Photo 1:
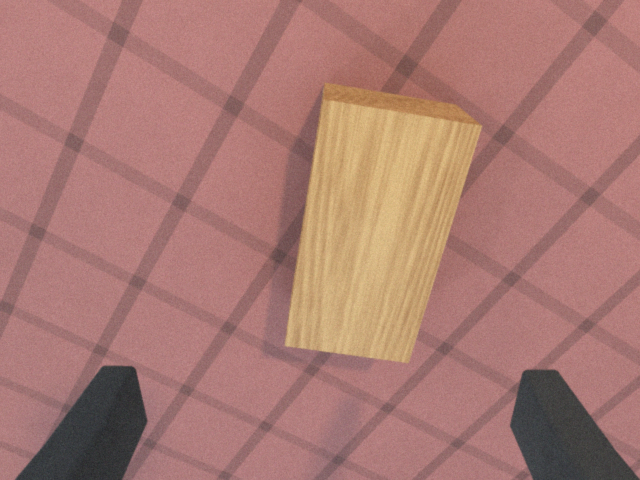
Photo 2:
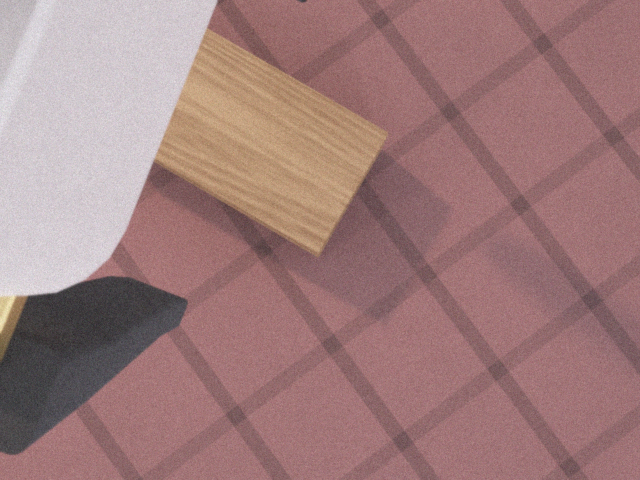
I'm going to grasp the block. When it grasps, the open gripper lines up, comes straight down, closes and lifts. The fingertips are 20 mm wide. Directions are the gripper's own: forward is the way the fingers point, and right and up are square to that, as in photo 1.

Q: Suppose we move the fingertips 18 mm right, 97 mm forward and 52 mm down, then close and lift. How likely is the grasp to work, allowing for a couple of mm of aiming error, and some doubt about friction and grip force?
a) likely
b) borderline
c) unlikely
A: b
